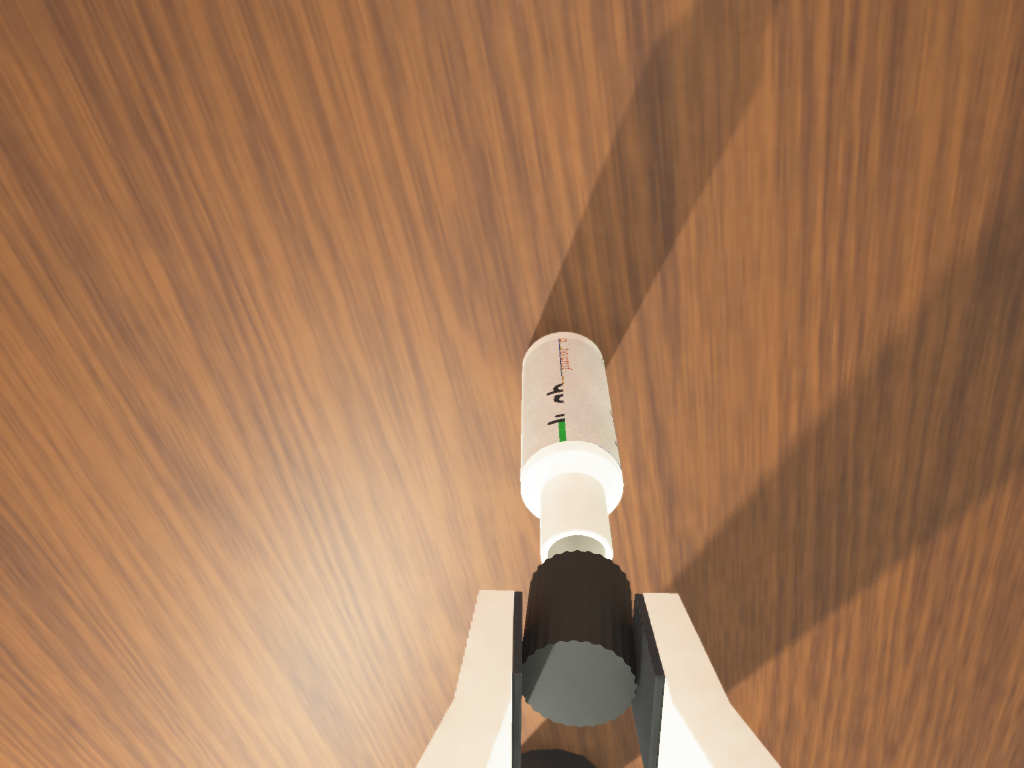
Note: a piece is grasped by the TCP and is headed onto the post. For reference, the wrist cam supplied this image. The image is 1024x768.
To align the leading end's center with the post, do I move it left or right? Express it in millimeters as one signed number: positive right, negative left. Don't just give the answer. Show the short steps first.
Leading end at (580,591), post at (576,556)
Gap along the axis ≈ 9.8 mm
Pushed straight on, it lands at (577,555)
Its miss has a component of 0.6 px right
Scale that way ≈ 4.53 px/mm
Offset = 0.6 / 4.53 = 0.1 mm
So: -0.1
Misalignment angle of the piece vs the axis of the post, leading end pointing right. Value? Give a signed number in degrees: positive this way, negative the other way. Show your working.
Leading end at (580,591)
20 mm back along its center line: (577,664)
If it were straight, that would be at (586,675)
The difference has a component of 7.9 px left
At about 5.39 px/mm, that's 7.9 / 5.39 = 1.5 mm
Its tail end leans asin(1.5 / 20) = 4° that way, so its leading end points right
So: 4
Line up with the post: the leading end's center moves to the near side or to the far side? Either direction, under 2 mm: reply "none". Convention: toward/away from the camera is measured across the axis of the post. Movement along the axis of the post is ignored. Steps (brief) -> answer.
Leading end at (580,591), post at (576,556)
Gap along the axis ≈ 9.8 mm
Pushed straight on, it lands at (577,555)
Its miss has a component of 0.3 px to the near side
Scale that way ≈ 3.16 px/mm
Offset = 0.3 / 3.16 = 0.1 mm
So: none
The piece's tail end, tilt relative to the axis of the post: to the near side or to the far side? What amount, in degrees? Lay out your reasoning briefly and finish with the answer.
If it were straight, the piece would be seen about 50° from end-on
It's seen about 41° from end-on
Its tail end leans 50 - 41 = 9° to the near side, so its leading end points to the far side
So: Near side, 9°
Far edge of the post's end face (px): (578,580)
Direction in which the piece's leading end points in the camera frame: [0.11, -0.42, 0.90]
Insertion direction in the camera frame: [0.02, -0.55, 0.83]
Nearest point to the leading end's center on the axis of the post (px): (579,591)
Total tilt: 10°
